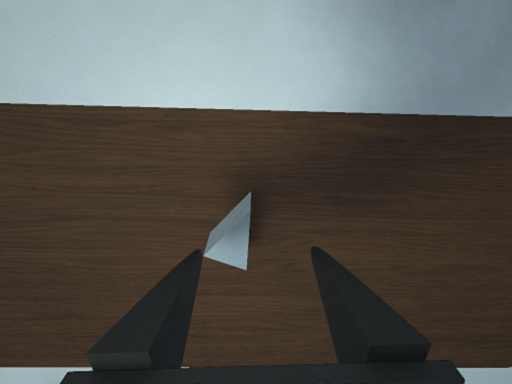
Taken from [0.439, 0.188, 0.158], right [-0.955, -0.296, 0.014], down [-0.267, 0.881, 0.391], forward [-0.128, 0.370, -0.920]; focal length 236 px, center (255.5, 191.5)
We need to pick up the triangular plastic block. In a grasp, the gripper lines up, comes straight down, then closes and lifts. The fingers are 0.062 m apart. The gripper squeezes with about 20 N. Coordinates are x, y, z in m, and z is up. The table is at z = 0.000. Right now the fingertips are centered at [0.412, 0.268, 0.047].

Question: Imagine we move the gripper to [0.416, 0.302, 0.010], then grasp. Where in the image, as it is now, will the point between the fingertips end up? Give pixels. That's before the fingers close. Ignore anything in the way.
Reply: [237, 255]

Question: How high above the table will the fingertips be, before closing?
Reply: 0.010 m

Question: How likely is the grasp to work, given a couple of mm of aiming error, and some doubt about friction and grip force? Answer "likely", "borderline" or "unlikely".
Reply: borderline
